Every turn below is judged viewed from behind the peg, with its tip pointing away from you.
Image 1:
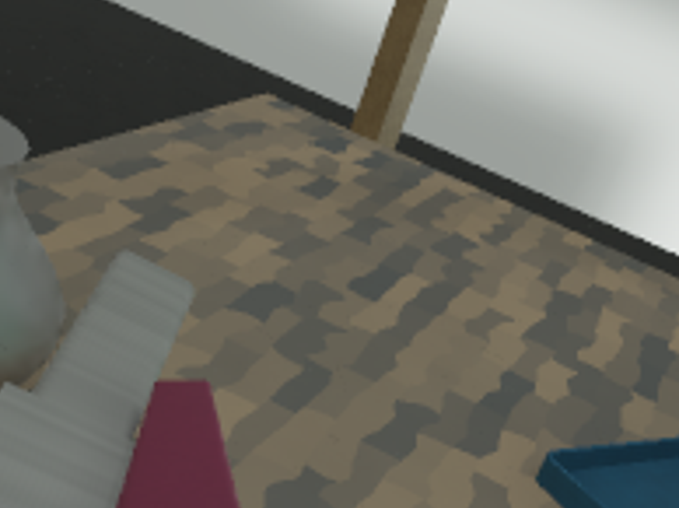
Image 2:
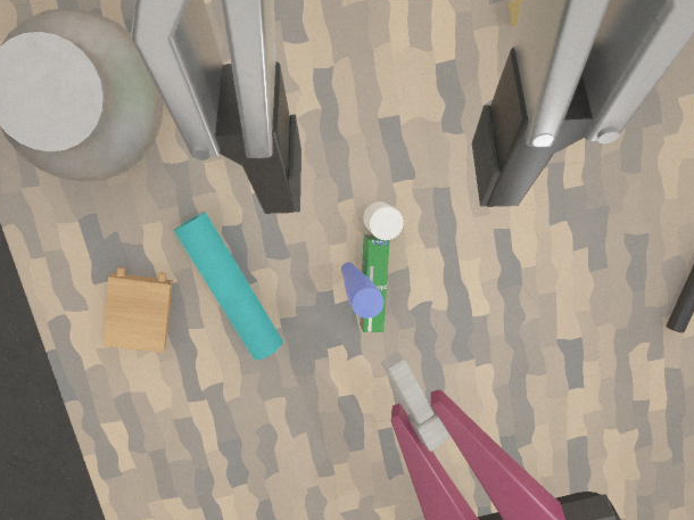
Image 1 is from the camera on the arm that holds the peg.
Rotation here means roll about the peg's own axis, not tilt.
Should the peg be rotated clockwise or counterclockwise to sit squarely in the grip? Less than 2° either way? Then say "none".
counterclockwise
